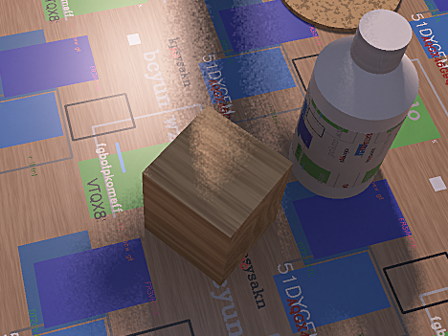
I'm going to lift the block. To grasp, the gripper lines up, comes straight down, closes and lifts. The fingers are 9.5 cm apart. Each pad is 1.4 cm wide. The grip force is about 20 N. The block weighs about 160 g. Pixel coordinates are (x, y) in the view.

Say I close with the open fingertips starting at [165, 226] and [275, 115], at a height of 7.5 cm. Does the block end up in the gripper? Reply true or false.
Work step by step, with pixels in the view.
Way in: clear.
Between the pads: nothing. They close 0.3 cm short of it.
Answer: false
